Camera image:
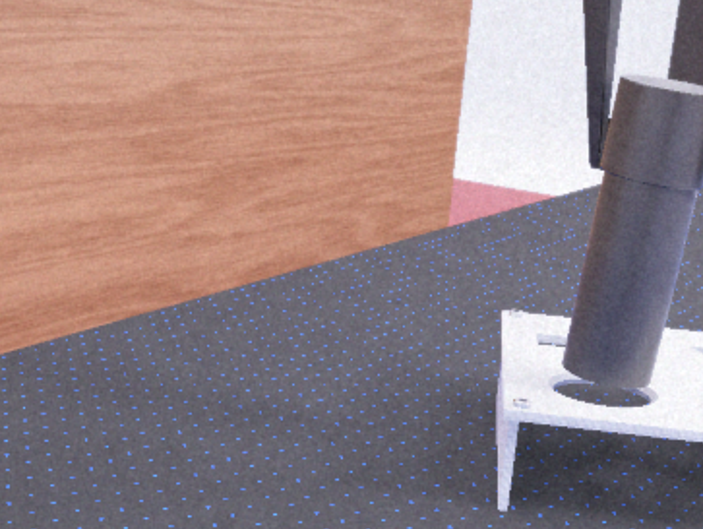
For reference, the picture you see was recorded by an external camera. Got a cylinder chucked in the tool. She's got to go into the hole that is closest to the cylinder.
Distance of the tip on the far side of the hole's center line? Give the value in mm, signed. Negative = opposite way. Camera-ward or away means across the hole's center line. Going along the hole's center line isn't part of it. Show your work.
Tip at [606, 371], hole at [602, 389]
Gap along the axis ≈ 6.0 mm
Pushed straight in, it lands at [603, 388]
Its miss has a component of 0.5 px to the far side
Scale that way ≈ 0.88 px/mm
Offset = 0.5 / 0.88 = 0.6 mm
Answer: 0.6

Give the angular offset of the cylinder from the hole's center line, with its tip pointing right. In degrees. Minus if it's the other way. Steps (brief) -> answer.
Tip at [606, 371]
50 mm back along its center line: [640, 225]
If it were straight, that would be at [628, 222]
The difference has a component of 12.1 px right
At about 3.2 px/mm, that's 12.1 / 3.2 = 3.8 mm
Its top leans asin(3.8 / 50) = 4° that way, so its tip points left
Answer: -4

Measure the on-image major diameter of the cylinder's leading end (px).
92

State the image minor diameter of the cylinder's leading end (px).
28

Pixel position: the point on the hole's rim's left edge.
[553, 381]

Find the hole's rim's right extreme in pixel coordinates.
[652, 396]

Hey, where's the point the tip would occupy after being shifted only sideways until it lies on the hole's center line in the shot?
[605, 371]

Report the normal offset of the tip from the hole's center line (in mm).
0.7
